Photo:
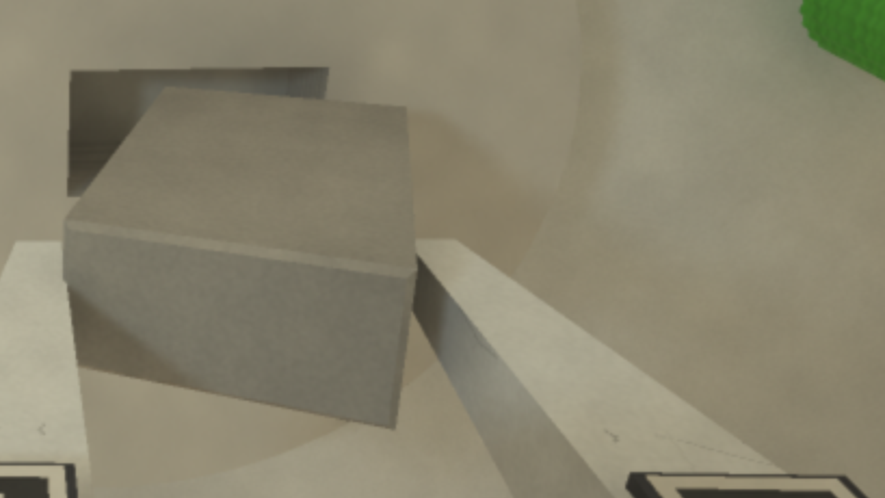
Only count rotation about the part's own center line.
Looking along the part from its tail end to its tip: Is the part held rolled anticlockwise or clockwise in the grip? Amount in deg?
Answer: Clockwise, 2°
